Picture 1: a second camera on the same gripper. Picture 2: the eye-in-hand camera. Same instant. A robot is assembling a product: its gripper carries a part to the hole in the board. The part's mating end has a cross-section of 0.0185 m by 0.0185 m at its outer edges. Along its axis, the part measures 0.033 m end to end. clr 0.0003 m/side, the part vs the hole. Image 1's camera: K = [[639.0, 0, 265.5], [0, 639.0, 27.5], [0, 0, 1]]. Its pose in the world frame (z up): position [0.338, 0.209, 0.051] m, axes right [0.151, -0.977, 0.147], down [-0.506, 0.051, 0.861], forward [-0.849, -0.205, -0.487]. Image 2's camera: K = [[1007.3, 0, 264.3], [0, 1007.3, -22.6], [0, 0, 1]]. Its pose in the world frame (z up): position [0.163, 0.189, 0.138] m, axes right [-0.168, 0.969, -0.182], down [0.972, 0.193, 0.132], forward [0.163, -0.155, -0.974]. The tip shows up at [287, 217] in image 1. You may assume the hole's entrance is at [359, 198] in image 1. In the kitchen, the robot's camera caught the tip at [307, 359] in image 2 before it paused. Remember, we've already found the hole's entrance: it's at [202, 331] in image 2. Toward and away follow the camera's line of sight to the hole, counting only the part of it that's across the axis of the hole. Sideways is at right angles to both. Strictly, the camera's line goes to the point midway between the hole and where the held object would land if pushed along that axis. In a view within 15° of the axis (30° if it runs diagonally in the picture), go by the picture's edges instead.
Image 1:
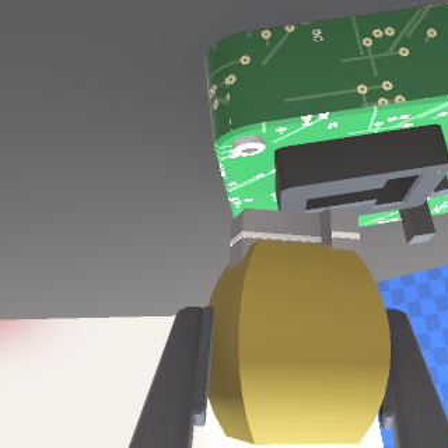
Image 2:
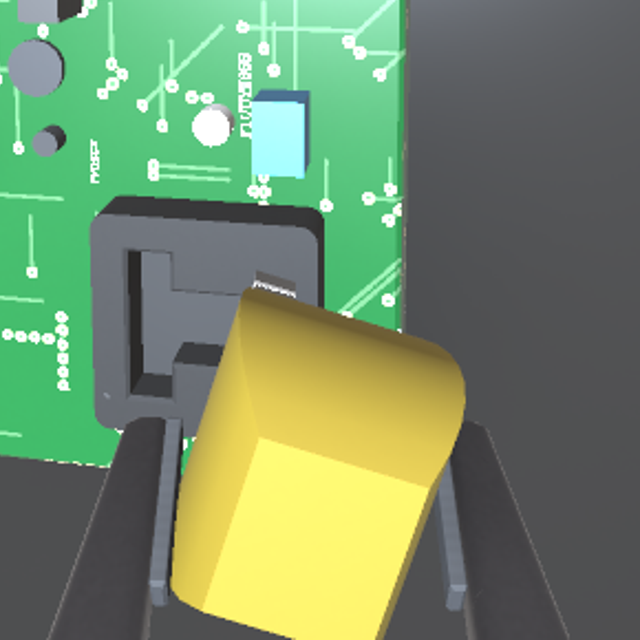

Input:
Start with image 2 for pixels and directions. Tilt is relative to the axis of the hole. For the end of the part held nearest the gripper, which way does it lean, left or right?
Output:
right
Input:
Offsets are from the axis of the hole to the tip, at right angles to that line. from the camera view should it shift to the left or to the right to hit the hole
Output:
to the left
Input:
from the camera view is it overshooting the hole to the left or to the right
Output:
to the right
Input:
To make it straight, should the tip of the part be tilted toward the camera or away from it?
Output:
The tip should be tilted 3° toward the camera.
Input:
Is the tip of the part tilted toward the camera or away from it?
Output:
away
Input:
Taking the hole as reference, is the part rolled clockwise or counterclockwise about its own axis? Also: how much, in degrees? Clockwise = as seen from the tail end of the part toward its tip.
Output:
Clockwise, 17°
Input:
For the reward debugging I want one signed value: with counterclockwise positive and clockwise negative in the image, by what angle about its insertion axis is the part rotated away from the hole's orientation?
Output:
-17°
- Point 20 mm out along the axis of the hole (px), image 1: [385, 318]
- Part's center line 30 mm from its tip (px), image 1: [288, 416]
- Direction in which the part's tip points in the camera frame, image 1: [0.01, -0.87, 0.49]
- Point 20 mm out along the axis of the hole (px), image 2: [155, 422]
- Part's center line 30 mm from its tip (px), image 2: [313, 528]
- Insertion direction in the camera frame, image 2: [0.18, -0.13, 0.97]
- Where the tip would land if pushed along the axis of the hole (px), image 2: [309, 352]
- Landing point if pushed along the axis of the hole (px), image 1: [286, 208]
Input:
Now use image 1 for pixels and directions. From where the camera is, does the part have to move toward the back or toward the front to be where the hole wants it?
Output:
back
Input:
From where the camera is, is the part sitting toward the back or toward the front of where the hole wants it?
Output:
front
